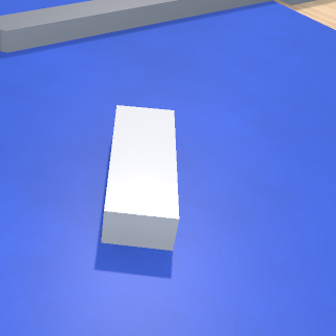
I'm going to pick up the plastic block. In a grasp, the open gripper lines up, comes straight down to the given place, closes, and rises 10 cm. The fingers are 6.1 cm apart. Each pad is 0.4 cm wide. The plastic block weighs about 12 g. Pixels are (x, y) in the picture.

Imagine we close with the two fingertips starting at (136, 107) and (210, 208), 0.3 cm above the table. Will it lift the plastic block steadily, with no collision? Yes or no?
No
